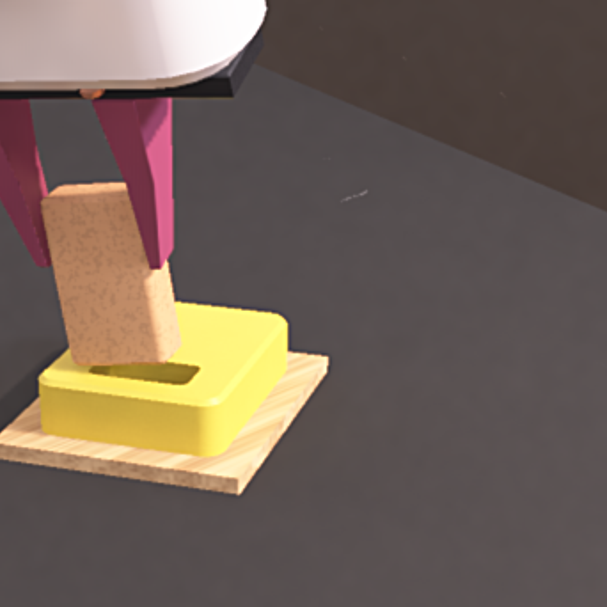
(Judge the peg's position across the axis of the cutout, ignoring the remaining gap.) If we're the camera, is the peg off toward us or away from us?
away from us
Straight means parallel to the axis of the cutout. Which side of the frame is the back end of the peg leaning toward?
Left
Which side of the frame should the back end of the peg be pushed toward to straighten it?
Right
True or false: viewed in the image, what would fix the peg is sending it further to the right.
True
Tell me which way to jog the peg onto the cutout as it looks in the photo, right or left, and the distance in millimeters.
Right, 4.1 millimeters
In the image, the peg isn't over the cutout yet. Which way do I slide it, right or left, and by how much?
Right, 4.1 mm
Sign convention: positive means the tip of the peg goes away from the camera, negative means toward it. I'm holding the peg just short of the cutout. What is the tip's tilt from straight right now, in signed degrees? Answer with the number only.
-3
